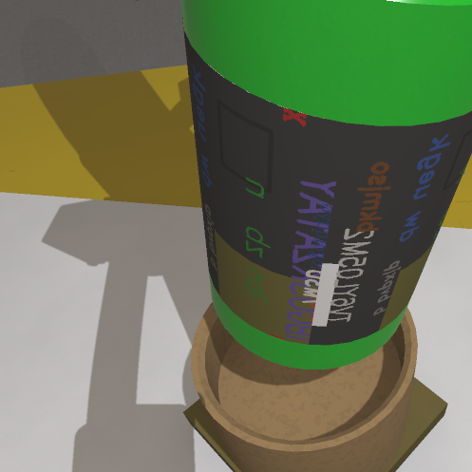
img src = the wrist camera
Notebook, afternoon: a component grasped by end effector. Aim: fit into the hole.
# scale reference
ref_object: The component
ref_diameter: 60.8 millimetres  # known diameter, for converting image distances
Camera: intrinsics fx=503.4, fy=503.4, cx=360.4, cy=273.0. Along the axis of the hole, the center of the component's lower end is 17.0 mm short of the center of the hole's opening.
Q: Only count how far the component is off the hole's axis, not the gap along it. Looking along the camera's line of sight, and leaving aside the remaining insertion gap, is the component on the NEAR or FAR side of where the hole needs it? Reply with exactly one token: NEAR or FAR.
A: FAR

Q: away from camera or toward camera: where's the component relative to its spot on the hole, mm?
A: away from camera, 9 mm

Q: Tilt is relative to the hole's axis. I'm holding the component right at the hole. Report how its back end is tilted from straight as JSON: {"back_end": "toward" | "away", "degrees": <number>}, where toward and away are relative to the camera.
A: {"back_end": "toward", "degrees": 2}

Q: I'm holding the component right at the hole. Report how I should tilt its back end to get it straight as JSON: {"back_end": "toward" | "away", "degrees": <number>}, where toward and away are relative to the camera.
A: {"back_end": "away", "degrees": 2}
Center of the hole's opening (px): [305, 339]
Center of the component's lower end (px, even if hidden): [311, 286]
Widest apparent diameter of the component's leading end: 181 px
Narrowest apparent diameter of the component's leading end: 144 px
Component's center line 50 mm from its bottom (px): [330, 161]
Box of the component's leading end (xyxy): [218, 221, 398, 365]
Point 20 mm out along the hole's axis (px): [299, 304]
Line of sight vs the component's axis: 37°
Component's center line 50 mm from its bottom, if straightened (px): [295, 157]
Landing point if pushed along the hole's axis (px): [314, 316]
